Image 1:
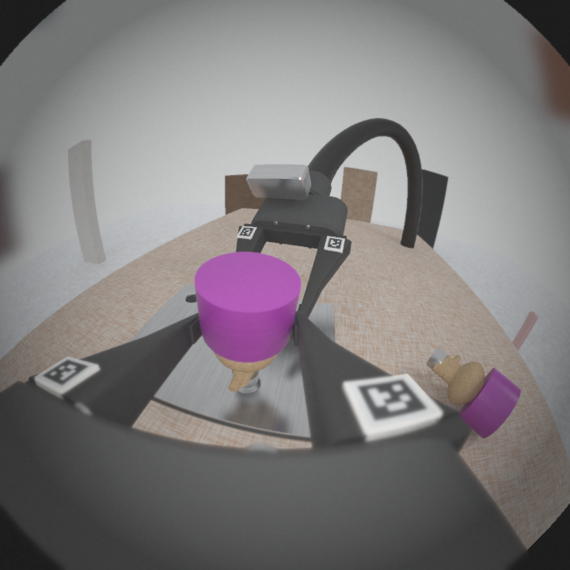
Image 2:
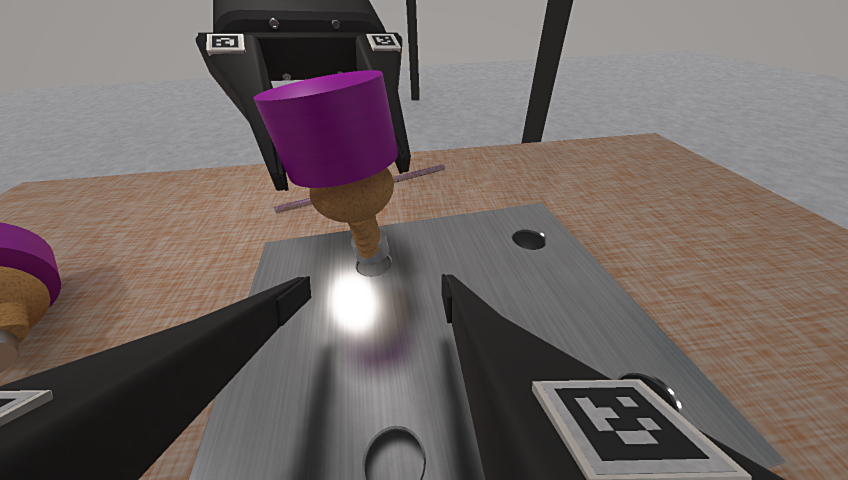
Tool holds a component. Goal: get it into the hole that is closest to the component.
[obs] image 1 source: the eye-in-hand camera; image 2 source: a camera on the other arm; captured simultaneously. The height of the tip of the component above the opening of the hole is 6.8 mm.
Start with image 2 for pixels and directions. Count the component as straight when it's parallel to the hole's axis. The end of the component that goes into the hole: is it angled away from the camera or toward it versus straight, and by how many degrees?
Toward the camera, 5°

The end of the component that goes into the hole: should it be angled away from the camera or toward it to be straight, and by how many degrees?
Away from the camera, 5°

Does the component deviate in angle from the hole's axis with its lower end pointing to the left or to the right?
right

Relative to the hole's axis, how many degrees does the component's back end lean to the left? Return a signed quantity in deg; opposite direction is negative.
5

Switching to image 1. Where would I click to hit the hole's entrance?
[247, 382]

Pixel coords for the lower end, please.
[245, 377]

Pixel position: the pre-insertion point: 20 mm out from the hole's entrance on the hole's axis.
[245, 366]

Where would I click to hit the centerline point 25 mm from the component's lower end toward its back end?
[245, 358]

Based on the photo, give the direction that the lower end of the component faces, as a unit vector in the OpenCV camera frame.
[-0.13, 0.82, 0.56]

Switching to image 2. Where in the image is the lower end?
[373, 253]

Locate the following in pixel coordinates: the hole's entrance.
[373, 263]

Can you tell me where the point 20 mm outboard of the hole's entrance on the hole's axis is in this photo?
[368, 237]

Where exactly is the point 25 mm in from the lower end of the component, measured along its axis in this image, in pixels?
[361, 217]

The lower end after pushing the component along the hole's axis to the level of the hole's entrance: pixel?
[374, 262]

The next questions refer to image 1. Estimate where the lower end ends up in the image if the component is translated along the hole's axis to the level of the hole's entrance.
[246, 382]

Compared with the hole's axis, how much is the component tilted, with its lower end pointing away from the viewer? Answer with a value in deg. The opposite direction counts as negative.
6

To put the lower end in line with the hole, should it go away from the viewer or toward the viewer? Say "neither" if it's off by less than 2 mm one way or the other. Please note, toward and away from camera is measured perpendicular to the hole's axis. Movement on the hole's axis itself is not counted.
neither
